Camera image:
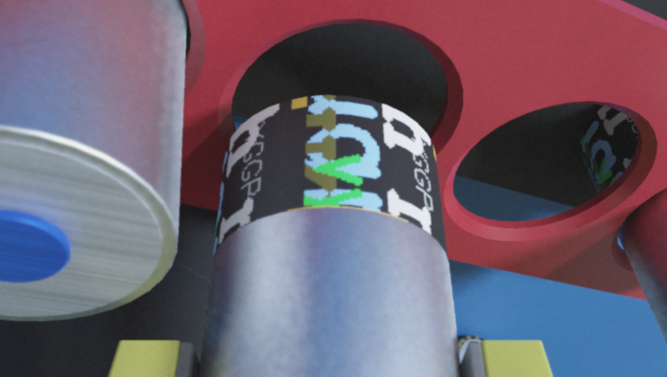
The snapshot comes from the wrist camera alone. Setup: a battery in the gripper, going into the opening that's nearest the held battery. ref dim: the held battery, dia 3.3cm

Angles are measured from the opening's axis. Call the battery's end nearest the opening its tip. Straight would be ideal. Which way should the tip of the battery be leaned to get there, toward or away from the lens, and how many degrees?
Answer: Away from the lens, 2°
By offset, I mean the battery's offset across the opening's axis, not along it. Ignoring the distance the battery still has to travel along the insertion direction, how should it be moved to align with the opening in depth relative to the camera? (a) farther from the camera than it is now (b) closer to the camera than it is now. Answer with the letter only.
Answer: b
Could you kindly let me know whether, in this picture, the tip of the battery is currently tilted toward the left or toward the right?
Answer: The tip is tilted toward the right.
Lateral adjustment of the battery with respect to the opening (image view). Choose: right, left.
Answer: Right
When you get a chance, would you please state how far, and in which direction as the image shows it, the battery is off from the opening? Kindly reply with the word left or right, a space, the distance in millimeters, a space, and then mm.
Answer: left 3 mm
